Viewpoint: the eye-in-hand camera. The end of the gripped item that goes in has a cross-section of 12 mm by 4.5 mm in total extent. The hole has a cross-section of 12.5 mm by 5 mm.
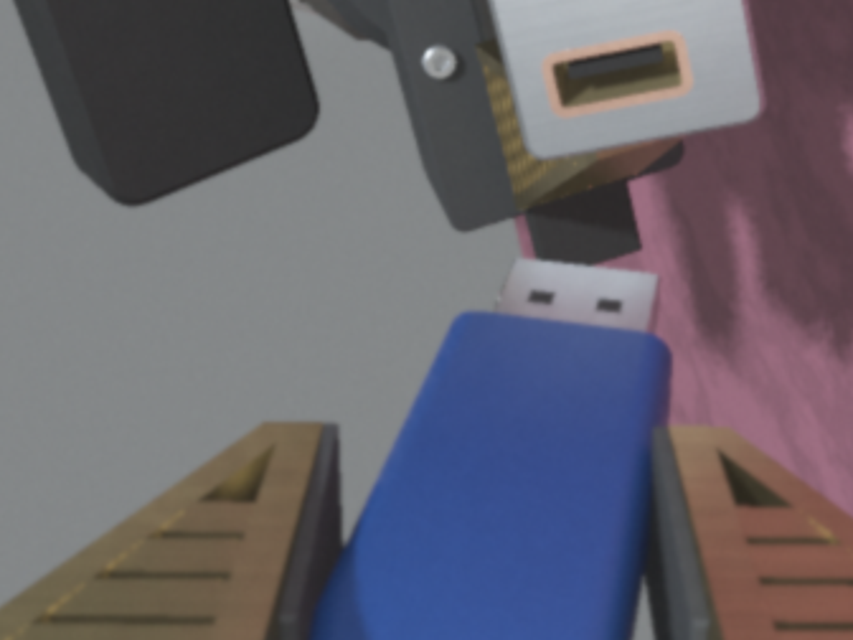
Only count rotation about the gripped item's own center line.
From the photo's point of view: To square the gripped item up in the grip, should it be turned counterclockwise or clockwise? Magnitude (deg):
0°

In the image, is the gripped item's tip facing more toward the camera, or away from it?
Away
